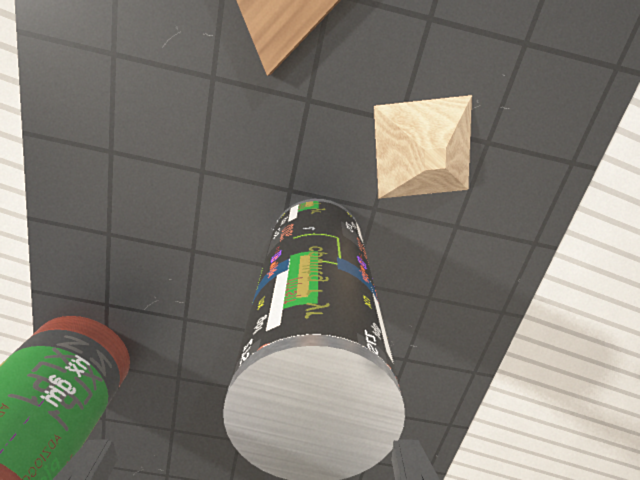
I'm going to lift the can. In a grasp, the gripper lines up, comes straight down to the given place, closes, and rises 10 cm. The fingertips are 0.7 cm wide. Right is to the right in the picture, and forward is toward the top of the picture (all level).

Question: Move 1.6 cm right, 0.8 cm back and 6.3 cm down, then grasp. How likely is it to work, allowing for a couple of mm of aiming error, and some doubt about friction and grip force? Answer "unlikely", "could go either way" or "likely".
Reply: likely

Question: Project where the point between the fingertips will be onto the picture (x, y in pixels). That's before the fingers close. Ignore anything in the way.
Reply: (319, 327)

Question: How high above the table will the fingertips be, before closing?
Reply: 8.7 cm

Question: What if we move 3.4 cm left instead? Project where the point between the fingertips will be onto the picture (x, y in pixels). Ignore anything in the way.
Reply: (117, 449)

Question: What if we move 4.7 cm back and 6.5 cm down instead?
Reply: (282, 398)
